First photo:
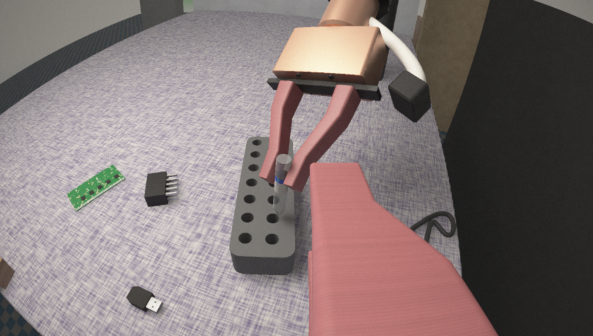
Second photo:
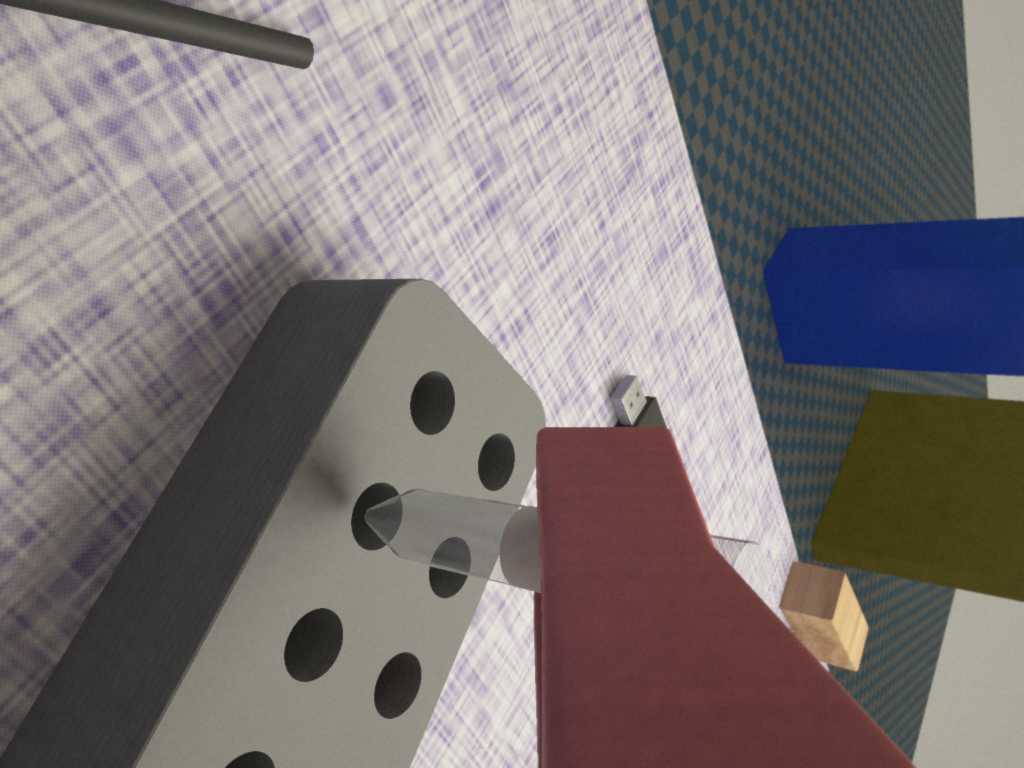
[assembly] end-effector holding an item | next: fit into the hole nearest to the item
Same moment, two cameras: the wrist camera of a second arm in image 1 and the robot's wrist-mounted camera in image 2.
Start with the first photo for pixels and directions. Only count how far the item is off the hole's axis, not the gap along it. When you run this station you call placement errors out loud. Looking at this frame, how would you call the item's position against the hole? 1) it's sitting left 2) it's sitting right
2
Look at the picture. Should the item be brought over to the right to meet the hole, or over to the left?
left
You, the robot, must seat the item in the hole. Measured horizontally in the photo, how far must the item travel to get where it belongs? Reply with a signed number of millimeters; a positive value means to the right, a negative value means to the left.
-6 mm
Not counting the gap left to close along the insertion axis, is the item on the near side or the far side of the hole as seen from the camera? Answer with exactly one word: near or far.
far
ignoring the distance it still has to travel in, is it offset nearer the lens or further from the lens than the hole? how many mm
further from the lens, 2 mm
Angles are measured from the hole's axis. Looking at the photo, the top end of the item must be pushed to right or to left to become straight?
left
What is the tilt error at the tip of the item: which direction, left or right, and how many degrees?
Left, 2.1°
